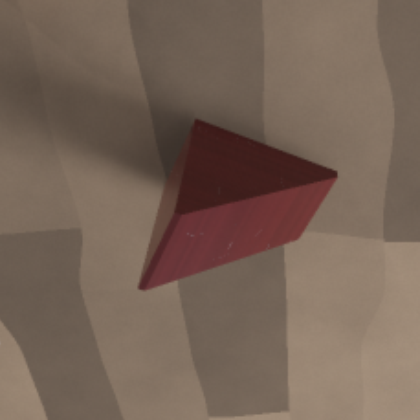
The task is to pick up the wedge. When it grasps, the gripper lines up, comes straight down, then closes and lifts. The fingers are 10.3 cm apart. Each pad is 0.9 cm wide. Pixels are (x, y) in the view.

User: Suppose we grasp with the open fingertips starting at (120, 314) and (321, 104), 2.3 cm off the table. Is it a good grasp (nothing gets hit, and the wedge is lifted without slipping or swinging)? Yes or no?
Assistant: Yes
